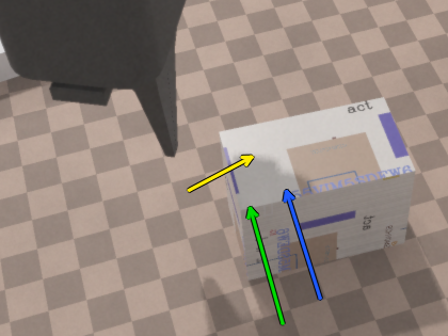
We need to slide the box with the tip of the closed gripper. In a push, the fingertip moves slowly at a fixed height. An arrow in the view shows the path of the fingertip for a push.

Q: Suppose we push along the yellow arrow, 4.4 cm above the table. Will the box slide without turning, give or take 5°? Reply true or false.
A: false

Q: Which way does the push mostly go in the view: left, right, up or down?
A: right
